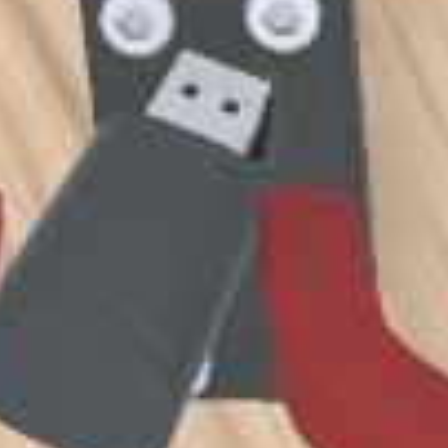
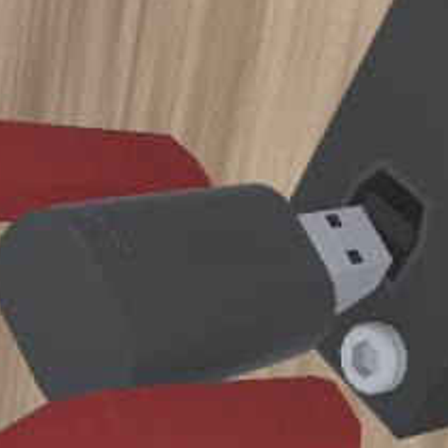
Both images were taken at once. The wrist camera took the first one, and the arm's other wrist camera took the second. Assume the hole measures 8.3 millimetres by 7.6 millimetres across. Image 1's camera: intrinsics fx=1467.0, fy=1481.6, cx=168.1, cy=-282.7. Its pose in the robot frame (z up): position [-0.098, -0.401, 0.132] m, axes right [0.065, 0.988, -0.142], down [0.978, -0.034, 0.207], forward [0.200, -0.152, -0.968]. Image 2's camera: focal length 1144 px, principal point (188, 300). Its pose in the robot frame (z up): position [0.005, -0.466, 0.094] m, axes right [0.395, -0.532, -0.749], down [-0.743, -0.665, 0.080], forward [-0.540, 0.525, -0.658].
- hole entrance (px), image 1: (227, 121)
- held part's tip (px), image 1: (217, 100)
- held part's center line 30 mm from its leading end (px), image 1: (99, 328)
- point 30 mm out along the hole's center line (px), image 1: (182, 330)
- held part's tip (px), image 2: (348, 254)
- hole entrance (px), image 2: (383, 220)
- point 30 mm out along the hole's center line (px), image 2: (117, 235)
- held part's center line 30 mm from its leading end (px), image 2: (122, 301)
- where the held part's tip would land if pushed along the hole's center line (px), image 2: (367, 252)
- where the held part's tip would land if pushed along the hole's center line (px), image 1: (220, 86)

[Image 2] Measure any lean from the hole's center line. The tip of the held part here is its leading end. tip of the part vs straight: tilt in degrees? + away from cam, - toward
+9°

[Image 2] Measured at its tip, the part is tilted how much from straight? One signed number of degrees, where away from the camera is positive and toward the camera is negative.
+9°

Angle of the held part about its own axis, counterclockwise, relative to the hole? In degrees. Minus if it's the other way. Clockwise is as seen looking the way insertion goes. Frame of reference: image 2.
-21

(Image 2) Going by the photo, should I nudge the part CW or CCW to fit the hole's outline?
Nudge it 21° CCW.

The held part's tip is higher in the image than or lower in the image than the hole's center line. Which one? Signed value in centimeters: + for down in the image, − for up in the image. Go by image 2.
0.27

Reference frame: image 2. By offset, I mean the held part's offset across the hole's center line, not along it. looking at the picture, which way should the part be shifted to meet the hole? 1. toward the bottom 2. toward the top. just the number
2

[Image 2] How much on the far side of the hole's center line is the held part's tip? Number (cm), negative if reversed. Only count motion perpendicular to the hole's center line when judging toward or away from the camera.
0.20

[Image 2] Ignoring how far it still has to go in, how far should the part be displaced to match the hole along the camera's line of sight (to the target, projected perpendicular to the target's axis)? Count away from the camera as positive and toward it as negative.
-2.0 mm

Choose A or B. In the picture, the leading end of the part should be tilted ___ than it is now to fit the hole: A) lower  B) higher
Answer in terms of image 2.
A
